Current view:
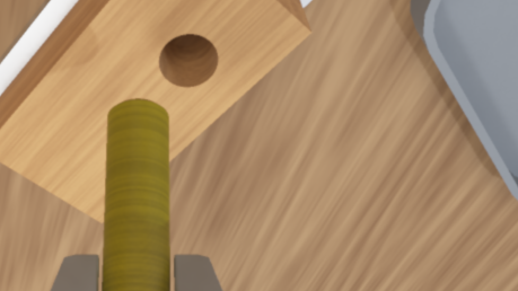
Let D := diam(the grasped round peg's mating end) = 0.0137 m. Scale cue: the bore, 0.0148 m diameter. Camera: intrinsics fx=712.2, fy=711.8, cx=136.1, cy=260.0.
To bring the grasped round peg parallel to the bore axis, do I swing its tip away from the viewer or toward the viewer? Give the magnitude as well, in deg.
Away, 21°

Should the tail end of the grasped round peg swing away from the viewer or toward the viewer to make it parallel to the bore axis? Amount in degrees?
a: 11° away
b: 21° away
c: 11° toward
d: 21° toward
d

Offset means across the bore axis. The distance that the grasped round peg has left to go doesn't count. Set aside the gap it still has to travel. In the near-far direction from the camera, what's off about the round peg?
It's too near the camera.

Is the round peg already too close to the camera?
Yes

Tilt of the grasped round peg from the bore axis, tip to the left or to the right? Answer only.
Right

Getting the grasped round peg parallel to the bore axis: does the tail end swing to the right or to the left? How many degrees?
Right, 2°

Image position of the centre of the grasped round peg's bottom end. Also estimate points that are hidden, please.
(138, 113)

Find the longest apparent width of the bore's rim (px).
60 px

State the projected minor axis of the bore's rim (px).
53 px

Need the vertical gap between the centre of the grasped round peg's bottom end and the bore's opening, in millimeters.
25.1 mm

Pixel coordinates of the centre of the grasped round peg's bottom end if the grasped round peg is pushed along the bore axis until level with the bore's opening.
(138, 55)
